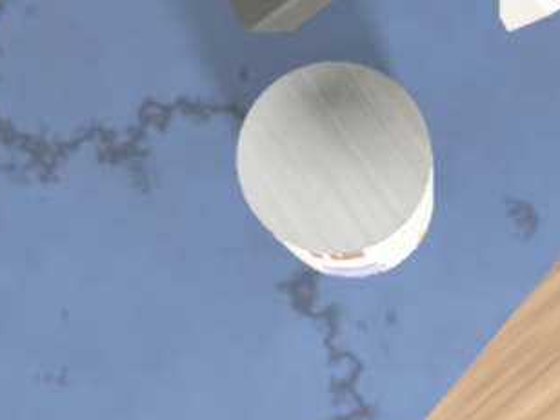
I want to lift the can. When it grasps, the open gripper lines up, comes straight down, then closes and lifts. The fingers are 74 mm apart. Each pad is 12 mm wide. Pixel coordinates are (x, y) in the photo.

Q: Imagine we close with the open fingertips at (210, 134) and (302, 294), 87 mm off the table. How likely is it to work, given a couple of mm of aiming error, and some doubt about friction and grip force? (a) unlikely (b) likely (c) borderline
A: a
